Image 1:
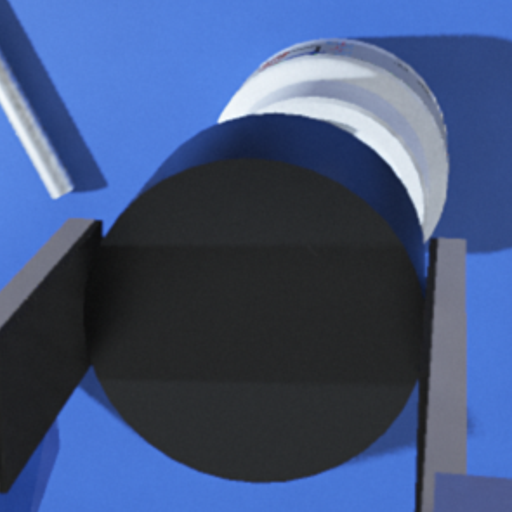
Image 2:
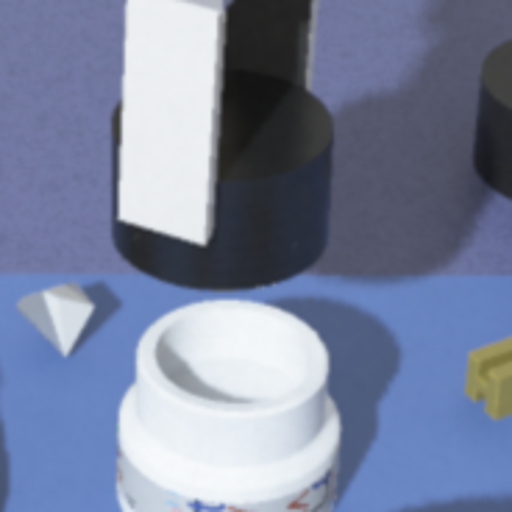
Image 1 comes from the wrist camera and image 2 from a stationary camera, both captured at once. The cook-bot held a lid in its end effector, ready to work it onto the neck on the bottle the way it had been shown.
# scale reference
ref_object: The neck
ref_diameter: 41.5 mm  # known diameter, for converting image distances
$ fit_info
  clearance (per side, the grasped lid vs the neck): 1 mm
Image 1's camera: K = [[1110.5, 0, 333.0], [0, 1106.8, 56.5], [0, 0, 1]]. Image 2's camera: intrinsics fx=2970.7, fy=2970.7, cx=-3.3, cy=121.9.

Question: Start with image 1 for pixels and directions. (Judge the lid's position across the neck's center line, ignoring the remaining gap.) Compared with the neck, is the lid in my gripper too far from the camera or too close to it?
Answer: It's too close to the camera.
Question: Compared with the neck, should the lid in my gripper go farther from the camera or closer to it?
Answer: It should go farther from the camera.
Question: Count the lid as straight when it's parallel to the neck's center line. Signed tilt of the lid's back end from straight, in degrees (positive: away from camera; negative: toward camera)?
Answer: -2°
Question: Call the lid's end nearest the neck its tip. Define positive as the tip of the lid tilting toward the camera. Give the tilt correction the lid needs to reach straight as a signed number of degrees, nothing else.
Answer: 2
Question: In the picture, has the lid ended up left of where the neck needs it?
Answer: Yes
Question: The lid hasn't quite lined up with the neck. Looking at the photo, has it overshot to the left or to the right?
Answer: It has overshot to the left.
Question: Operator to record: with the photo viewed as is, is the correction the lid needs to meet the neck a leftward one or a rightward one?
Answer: Rightward
